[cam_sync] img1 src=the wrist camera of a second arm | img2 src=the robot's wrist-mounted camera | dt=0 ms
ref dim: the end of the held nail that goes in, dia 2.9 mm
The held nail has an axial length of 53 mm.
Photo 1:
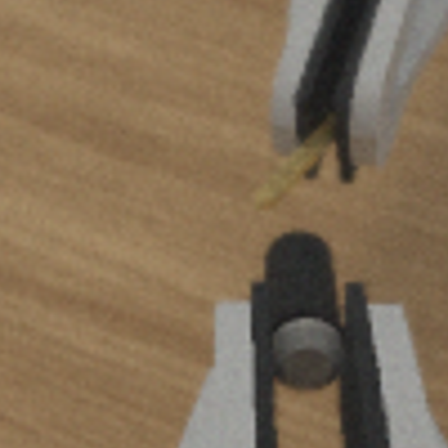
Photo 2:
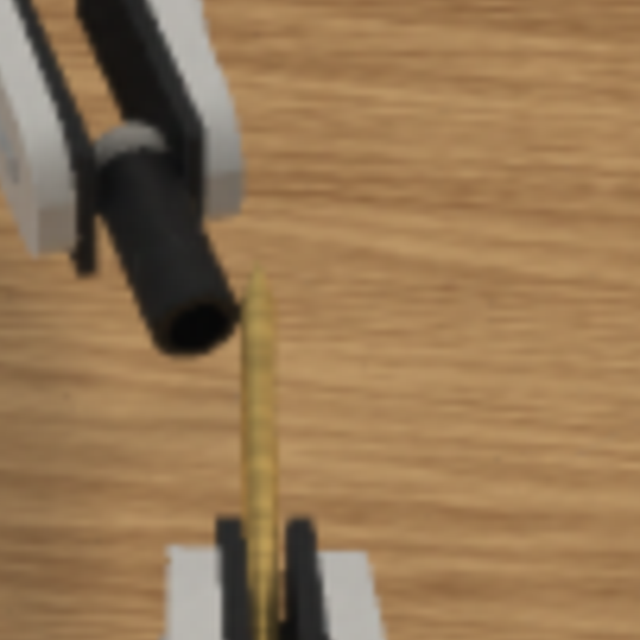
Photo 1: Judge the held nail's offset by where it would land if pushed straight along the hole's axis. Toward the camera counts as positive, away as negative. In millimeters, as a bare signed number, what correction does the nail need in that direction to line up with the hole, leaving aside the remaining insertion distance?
-6.9
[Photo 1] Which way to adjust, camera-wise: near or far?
Far.
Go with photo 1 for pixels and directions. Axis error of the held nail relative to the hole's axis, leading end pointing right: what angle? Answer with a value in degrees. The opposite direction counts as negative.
-17
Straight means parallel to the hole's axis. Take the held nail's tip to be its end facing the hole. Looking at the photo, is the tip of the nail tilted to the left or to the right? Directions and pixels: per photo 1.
To the left.
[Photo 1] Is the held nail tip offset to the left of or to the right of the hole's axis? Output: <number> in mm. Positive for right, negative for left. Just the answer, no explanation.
-4.6
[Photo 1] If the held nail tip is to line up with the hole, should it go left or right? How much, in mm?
right, 4.6 mm
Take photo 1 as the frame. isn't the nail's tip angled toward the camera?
yes
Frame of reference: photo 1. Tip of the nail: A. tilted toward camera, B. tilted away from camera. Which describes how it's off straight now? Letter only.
A
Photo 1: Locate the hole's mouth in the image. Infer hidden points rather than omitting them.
(298, 259)
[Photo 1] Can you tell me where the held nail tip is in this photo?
(256, 209)
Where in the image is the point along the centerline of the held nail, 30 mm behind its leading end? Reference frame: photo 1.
(319, 141)
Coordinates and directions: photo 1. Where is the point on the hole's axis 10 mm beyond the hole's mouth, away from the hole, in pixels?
(295, 221)
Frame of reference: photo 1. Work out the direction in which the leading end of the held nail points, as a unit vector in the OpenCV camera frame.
[-0.27, 0.39, -0.88]
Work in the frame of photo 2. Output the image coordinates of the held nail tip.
(257, 262)
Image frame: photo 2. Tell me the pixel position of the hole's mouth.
(197, 327)
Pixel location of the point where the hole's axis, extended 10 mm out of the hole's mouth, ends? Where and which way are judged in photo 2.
(233, 409)
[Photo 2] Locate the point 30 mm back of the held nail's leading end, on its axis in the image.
(260, 567)
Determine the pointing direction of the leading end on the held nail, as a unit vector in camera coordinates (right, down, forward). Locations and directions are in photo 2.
[0.00, -0.88, 0.48]
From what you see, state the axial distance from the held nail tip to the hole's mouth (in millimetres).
0.2 mm
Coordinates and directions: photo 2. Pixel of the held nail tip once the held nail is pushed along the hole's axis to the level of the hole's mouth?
(256, 261)
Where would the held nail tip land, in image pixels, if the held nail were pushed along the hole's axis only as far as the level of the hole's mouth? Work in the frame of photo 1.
(256, 210)
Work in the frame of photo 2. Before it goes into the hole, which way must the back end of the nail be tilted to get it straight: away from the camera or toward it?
The back end must be tilted 2° toward the camera.
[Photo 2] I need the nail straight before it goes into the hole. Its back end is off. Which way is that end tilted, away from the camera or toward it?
Away from the camera.
